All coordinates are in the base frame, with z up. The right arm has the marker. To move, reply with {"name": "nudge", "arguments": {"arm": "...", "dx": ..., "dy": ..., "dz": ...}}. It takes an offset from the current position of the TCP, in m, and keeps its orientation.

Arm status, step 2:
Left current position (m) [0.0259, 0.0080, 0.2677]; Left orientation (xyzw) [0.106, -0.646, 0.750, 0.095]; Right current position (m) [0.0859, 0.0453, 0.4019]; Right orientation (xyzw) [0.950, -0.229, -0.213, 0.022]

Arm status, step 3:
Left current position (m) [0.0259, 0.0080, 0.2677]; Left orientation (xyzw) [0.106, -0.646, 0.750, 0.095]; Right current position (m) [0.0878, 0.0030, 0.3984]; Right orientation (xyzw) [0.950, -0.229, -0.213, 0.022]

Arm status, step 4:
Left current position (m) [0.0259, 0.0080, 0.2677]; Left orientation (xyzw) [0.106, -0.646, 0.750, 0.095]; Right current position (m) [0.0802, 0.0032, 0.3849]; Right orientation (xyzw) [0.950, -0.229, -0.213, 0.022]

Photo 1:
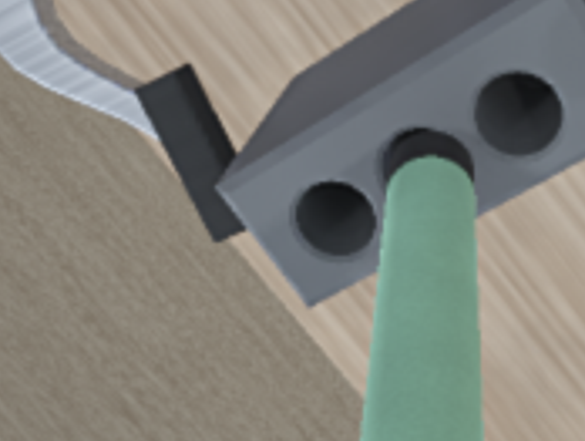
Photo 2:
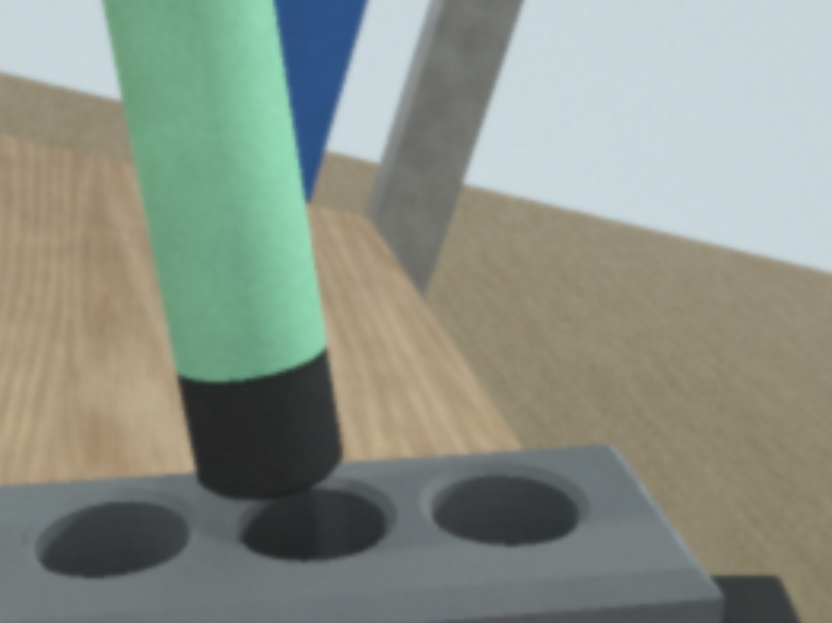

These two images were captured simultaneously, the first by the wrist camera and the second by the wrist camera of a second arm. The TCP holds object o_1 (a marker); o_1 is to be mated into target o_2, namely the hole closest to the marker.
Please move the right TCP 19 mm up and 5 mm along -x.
{"name": "nudge", "arguments": {"arm": "right", "dx": -0.0050, "dy": 0.0000, "dz": 0.0190}}
